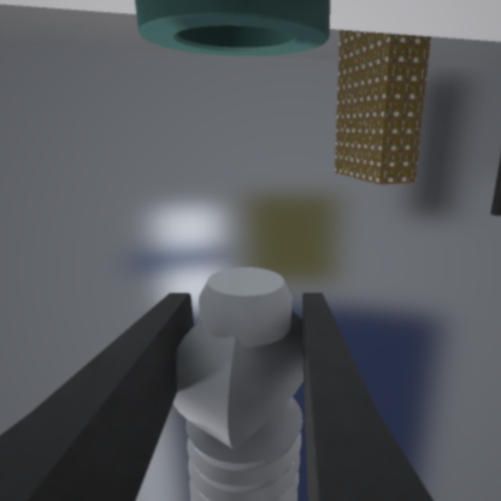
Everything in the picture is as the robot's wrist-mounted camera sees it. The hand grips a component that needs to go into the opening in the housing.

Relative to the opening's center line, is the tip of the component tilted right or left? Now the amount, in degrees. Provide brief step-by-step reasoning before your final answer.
Tip at [246, 280]
50 mm back along its center line: [245, 435]
If it were straight, that would be at [252, 435]
The difference has a component of 7.6 px left
At about 3.37 px/mm, that's 7.6 / 3.37 = 2.3 mm
Its tail end leans asin(2.3 / 50) = 3° that way, so its tip points right
So: right, 3°
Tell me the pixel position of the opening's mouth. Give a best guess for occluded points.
[236, 40]
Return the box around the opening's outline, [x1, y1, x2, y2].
[177, 26, 294, 51]
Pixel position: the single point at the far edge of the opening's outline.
[237, 51]
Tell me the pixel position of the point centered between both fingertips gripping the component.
[247, 317]
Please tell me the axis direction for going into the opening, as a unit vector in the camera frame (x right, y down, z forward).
[0.00, -0.94, -0.34]
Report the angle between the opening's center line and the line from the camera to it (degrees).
80°
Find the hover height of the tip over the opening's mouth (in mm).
54.2 mm
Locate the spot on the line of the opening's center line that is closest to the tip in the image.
[246, 276]
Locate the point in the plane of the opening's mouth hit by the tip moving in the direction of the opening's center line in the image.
[235, 38]
